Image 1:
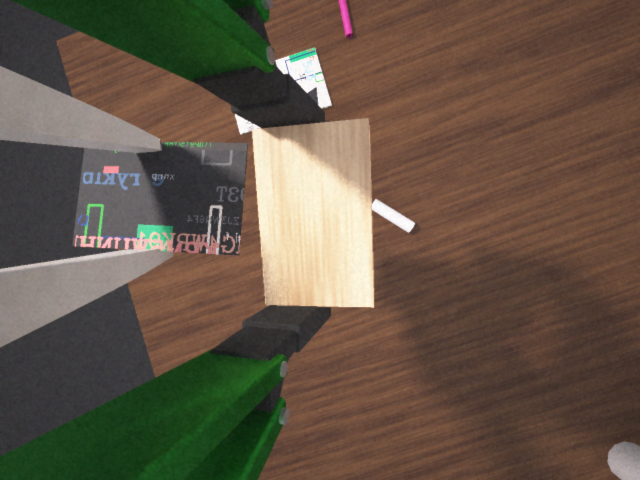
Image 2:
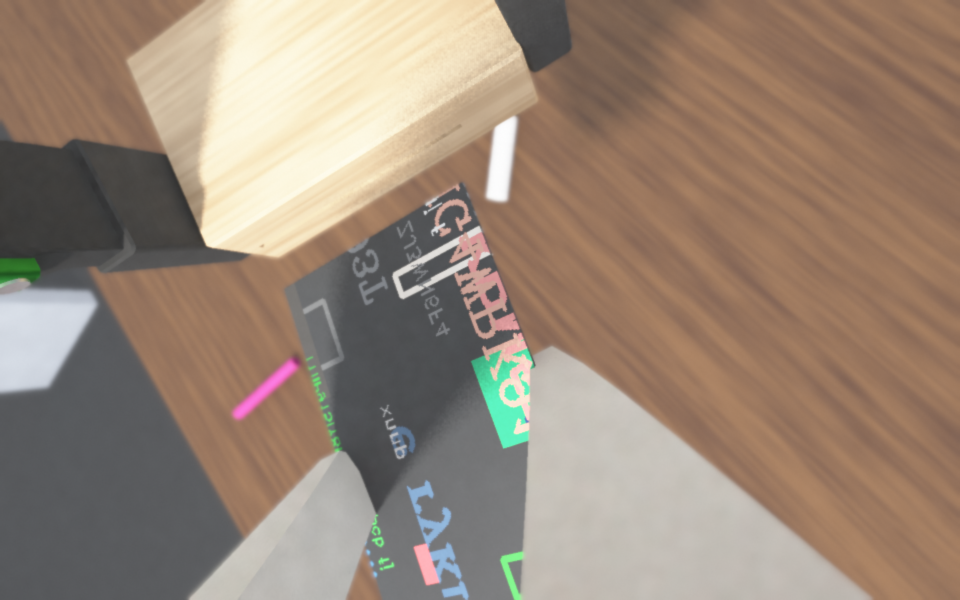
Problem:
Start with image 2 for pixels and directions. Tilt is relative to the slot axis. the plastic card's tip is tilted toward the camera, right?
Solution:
no
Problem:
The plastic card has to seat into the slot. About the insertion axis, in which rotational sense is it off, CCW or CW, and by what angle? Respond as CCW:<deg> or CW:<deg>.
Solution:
CCW:13
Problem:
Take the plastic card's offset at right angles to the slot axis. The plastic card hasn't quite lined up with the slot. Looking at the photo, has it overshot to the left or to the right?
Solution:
It has overshot to the left.
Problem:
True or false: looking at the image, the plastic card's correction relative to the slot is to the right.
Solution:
True
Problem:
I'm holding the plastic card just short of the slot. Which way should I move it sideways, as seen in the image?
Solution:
Right.
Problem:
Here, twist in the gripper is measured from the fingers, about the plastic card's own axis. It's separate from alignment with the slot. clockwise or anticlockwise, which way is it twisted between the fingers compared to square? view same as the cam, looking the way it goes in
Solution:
anticlockwise
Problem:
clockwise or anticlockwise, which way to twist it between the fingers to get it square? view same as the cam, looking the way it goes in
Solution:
clockwise
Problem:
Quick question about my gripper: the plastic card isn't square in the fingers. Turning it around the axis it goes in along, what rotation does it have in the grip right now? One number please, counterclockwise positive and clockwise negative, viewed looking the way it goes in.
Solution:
13°
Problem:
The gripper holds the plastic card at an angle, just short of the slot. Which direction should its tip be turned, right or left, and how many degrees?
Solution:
Left, 6 degrees
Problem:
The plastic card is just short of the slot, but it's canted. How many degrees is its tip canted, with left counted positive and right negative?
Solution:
-6°
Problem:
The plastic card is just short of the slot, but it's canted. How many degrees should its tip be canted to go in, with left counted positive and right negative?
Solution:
+6°
